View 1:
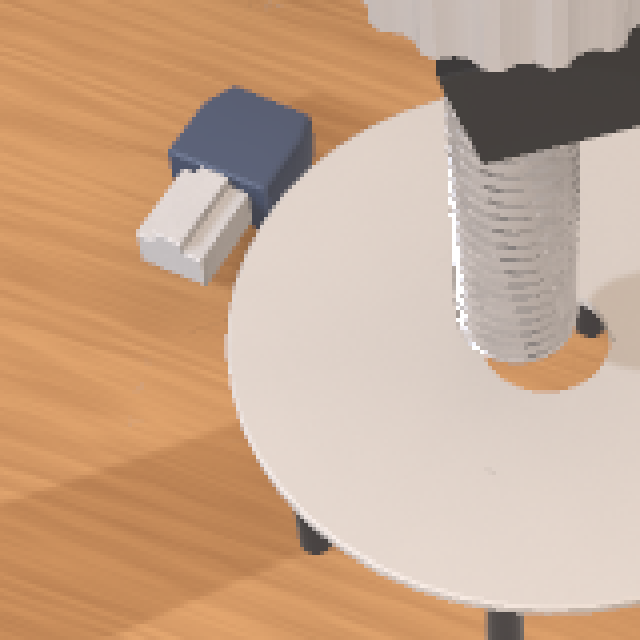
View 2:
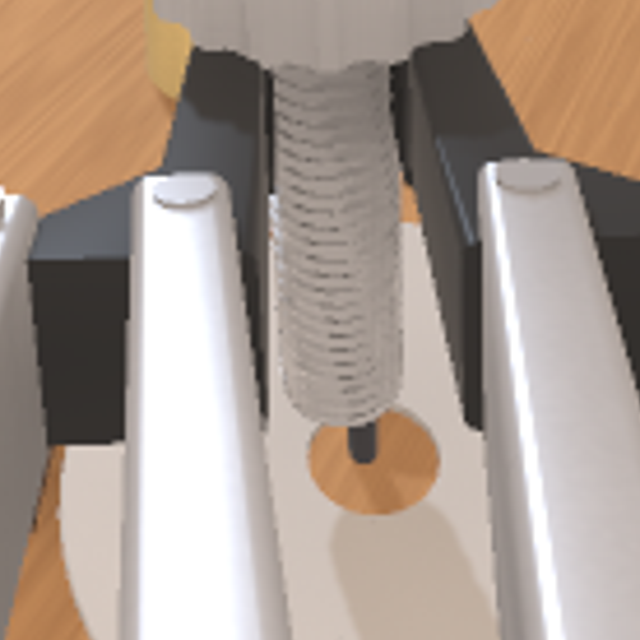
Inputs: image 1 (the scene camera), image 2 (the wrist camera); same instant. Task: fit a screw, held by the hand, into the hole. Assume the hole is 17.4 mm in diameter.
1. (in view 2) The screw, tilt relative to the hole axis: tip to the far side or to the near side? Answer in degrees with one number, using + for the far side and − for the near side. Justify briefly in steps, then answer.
If it were straight, the screw would be seen about 38° from end-on
It's seen about 38° from end-on
Its top leans 38 - 38 = 0°
Answer: 0
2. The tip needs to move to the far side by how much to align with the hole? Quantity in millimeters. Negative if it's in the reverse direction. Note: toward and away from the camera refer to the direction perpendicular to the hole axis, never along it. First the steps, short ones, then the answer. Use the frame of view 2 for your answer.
View 2: tip at (342, 379), hole at (373, 455)
View 1: tip at (516, 316), hole at (545, 339)
Let g be the gap along the axis, d the offset away from view 2's camera, and s the offset to the right in view 2
s ≈ -3.8 mm
In view 2 it looks 9.2 mm out along the axis: 0.58 g + 0.81 d + 0.01 s = 9.2
In view 1 it looks -3.7 mm across the axis (right is positive): -1.0 d - 0.07 s = -3.7
Solving: g = 10.4 mm, d = 4.0 mm
Answer: -4.0
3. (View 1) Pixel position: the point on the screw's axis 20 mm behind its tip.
(515, 220)
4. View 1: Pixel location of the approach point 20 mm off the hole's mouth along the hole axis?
(545, 246)
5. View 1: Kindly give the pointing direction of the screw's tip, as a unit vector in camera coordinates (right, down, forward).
[-0.09, 0.50, 0.86]
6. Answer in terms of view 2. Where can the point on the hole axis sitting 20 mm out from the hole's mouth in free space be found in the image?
(371, 355)
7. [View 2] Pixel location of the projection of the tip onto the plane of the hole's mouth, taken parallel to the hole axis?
(344, 429)
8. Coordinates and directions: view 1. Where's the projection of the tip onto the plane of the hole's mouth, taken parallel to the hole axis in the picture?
(517, 363)
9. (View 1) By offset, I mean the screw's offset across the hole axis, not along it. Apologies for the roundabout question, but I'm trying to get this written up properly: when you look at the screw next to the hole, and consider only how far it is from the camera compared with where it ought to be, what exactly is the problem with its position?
It's too close to the camera
